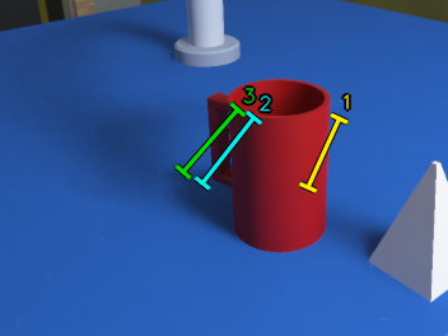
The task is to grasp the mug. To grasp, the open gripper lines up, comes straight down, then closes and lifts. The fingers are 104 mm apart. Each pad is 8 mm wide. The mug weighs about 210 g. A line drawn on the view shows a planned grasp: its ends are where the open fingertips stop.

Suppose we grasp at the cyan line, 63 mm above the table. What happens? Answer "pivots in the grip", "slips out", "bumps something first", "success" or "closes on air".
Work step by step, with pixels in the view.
Open fingertips: (202, 183) and (253, 117)
Way in: clear.
The fingers overlap it by 41 mm from their tips.
Width at the pads: 32 mm
Once gripped, the pads press on it head-on.
Weight: about 210 g
Center of mass: (272, 168), 27 mm horizontally from the middle of where it's gripped
The pads can hold that.
Answer: success
